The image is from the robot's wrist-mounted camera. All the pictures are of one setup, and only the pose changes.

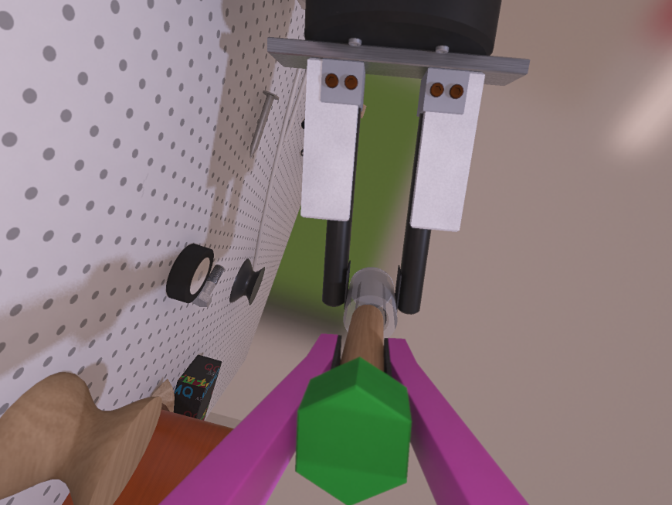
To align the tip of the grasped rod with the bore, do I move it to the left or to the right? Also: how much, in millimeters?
1.3 mm right
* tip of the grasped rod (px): (367, 320)
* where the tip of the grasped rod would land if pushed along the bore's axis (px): (367, 315)

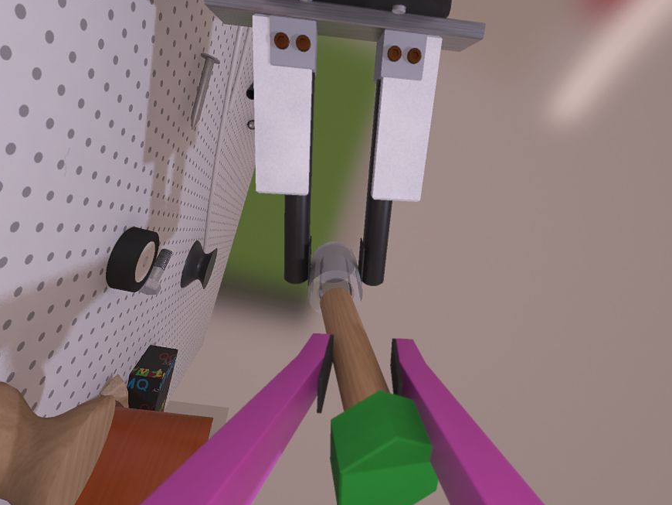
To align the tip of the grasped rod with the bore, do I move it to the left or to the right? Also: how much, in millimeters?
0.0 mm
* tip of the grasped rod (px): (336, 301)
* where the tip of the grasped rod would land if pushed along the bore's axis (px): (335, 295)

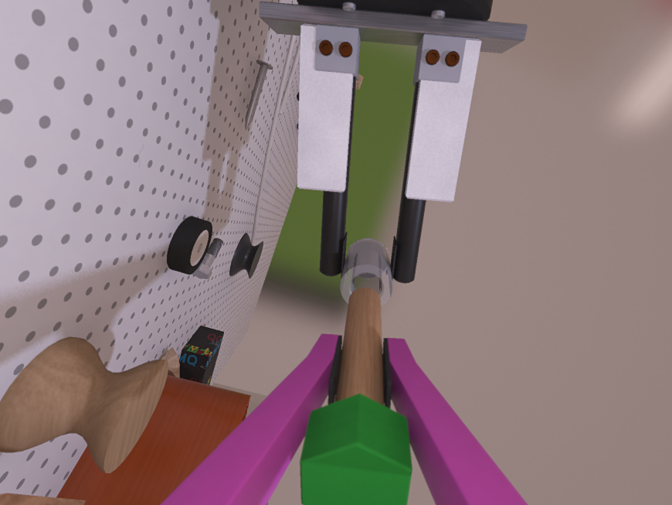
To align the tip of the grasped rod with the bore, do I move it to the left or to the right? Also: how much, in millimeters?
0.4 mm right
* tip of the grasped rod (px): (364, 301)
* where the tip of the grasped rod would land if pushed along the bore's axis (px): (365, 288)

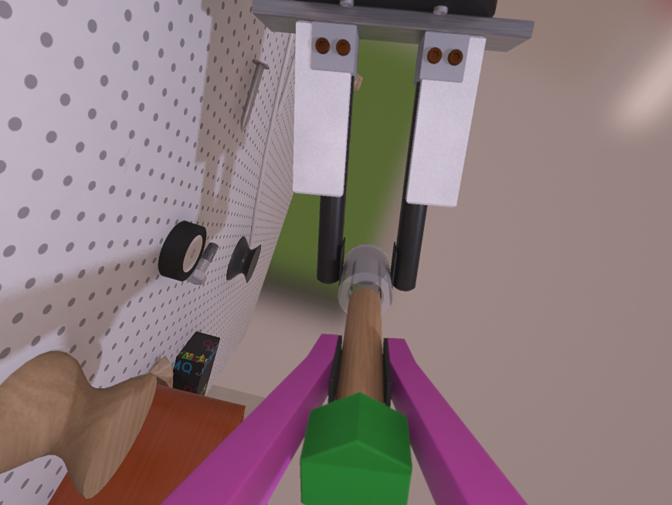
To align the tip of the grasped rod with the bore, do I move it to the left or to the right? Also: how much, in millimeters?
0.0 mm
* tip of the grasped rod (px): (364, 302)
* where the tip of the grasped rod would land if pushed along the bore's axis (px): (365, 297)

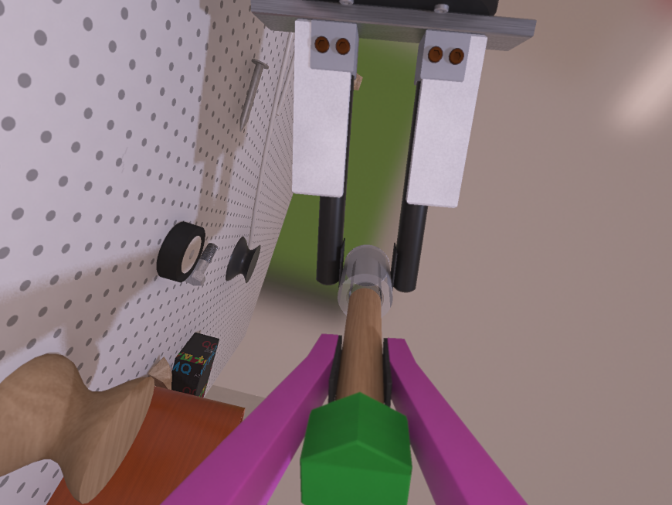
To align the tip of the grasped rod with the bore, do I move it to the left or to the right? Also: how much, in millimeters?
0.0 mm
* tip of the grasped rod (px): (364, 302)
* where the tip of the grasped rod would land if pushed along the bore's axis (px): (365, 298)

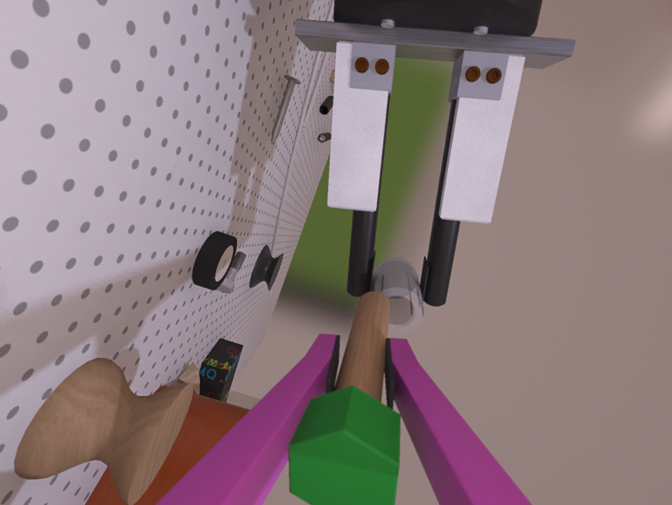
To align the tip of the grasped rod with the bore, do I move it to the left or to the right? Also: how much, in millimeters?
10.2 mm right
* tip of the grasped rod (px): (374, 305)
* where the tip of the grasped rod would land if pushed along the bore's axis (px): (374, 302)

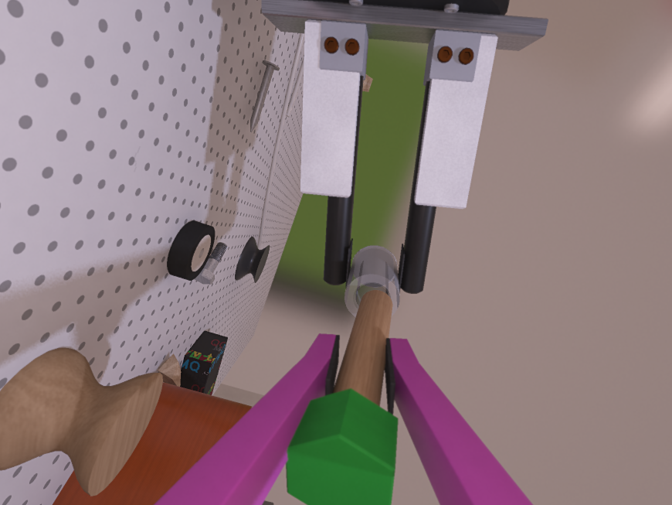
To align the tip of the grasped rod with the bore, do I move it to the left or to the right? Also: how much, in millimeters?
2.2 mm left
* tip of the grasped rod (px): (376, 304)
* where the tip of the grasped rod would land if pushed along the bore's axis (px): (376, 301)

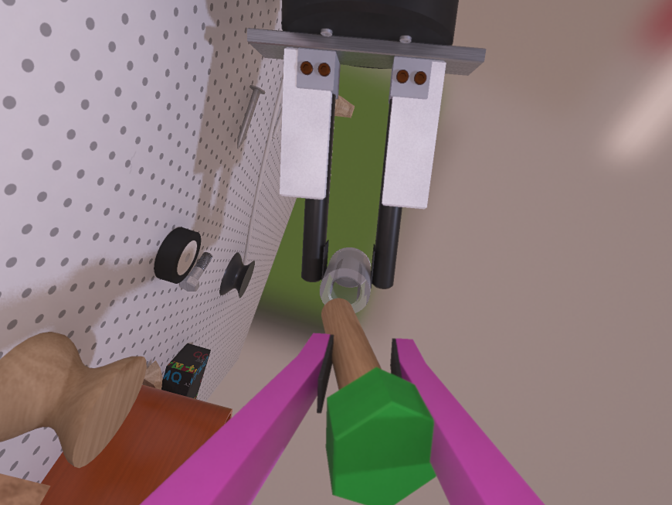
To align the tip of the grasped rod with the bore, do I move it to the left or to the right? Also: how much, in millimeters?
1.5 mm right
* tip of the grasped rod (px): (337, 313)
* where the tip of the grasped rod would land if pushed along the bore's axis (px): (340, 296)
